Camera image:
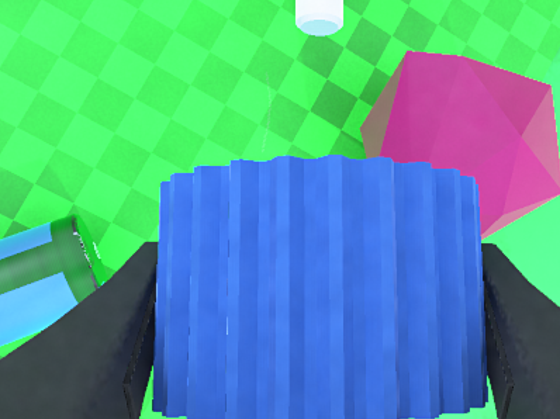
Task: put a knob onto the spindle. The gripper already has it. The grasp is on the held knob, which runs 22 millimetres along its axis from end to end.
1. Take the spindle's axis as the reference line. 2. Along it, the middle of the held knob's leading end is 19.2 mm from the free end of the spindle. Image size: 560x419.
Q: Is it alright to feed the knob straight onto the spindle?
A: Yes. It's lined up and straight, so guide it straight on.

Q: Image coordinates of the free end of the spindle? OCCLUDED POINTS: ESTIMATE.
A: [319, 27]

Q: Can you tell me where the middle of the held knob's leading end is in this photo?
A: [320, 191]

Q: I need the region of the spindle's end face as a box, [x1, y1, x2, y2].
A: [300, 19, 338, 35]

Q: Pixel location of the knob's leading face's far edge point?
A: [320, 214]

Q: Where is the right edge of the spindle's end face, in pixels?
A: [338, 28]

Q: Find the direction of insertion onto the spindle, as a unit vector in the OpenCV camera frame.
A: [-0.01, -0.98, 0.18]

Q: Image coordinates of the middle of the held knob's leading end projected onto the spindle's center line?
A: [320, 191]

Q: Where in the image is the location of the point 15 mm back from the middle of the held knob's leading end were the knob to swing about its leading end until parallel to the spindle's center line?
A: [321, 330]

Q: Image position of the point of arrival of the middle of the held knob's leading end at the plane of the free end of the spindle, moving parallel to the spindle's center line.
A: [320, 28]
